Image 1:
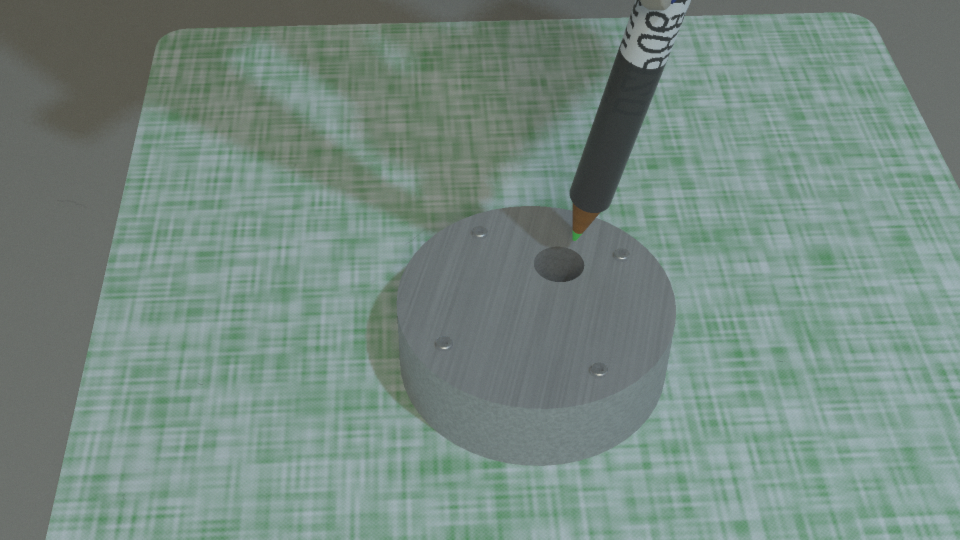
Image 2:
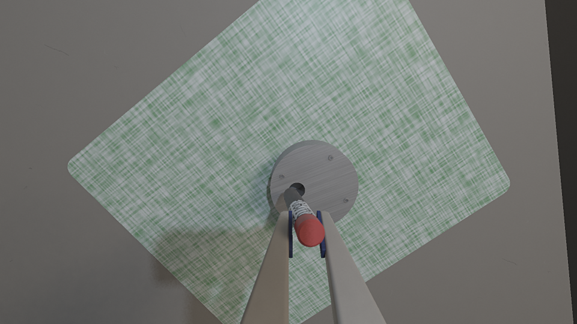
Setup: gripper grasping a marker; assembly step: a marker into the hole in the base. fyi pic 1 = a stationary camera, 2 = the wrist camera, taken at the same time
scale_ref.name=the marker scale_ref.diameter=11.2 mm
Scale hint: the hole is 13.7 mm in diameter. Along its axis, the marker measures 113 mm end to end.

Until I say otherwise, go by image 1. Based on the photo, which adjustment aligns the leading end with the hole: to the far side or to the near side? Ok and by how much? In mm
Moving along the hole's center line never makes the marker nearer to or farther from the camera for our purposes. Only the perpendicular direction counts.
6 mm to the near side

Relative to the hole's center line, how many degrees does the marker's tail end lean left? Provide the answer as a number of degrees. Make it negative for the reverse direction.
-10

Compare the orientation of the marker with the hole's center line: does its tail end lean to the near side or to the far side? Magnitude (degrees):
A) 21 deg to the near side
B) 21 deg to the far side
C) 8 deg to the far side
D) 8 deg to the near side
D

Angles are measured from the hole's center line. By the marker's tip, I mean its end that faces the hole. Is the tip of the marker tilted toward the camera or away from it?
away

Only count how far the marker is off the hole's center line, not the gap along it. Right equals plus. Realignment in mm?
-4 mm

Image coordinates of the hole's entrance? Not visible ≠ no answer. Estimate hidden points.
(559, 264)

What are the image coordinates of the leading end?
(574, 239)

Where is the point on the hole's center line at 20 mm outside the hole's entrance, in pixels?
(563, 209)

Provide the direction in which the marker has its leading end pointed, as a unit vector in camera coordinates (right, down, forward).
[-0.16, 0.58, 0.80]

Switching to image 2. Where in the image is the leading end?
(289, 191)

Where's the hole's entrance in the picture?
(296, 190)

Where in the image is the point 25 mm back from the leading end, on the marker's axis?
(291, 196)

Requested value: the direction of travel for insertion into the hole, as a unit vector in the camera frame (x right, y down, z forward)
[-0.03, -0.24, 0.97]

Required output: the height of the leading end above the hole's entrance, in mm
4

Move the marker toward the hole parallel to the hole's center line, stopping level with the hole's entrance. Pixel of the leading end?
(288, 189)

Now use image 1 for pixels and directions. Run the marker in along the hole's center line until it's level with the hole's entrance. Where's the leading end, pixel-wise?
(573, 250)

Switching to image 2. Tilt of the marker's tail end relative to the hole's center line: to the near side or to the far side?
Near side

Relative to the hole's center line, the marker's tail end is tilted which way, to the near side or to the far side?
Near side
